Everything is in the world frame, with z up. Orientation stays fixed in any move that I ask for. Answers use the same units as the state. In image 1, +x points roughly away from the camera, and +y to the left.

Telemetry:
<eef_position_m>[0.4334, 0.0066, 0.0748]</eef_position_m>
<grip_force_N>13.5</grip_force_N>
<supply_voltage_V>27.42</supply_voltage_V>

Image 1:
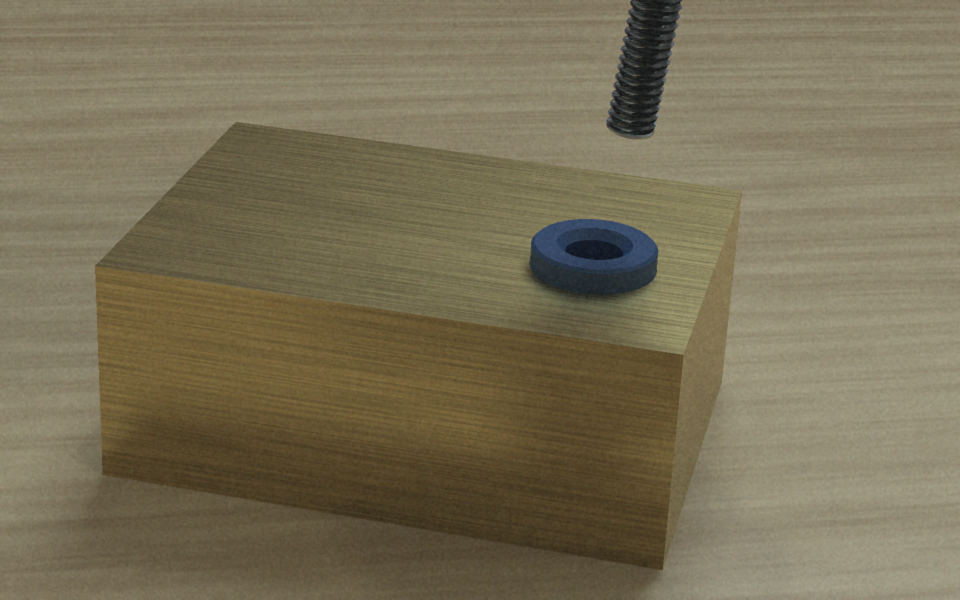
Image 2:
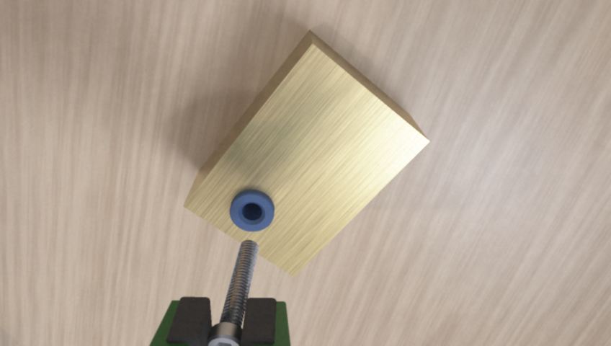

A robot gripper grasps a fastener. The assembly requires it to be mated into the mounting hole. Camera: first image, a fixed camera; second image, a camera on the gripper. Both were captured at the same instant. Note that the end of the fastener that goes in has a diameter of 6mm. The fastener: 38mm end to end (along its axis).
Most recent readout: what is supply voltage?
27.42 V
